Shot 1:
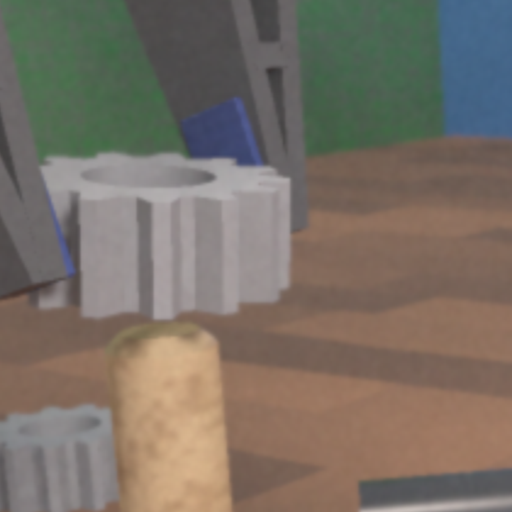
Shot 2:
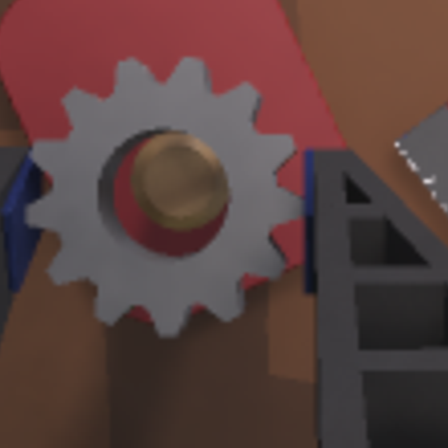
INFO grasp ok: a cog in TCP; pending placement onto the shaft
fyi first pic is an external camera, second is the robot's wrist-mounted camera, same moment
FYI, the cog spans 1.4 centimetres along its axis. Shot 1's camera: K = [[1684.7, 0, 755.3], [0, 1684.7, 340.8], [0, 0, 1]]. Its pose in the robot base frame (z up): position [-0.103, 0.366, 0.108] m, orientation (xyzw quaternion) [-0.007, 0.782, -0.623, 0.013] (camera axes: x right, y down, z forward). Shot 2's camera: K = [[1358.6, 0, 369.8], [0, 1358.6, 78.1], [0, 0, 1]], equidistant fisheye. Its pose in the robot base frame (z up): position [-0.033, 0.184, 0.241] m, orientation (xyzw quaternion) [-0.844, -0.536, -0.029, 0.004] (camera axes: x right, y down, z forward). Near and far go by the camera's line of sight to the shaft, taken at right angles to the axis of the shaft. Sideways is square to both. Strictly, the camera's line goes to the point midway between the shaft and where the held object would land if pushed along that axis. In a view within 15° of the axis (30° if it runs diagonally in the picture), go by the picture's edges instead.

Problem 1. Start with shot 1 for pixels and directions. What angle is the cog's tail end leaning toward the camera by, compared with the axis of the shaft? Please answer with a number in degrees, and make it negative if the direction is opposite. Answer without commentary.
+4
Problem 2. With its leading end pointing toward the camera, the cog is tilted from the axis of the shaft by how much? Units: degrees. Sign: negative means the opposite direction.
-4
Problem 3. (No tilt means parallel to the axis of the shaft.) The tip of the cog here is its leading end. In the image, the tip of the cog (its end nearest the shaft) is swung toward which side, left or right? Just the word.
left
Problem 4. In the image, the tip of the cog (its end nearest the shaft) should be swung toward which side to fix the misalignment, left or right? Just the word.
right
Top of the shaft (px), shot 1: [160, 330]
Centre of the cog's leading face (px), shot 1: [150, 285]
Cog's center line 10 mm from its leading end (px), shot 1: [149, 206]
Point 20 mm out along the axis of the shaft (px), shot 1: [145, 171]
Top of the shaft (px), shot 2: [179, 181]
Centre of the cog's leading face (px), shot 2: [174, 194]
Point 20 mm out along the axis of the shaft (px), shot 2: [165, 198]
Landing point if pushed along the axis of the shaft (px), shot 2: [178, 189]
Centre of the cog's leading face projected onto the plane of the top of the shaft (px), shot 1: [155, 329]
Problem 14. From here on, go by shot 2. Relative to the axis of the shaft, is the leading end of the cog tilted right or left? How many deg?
0°
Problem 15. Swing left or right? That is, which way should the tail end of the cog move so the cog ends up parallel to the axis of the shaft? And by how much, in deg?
0°
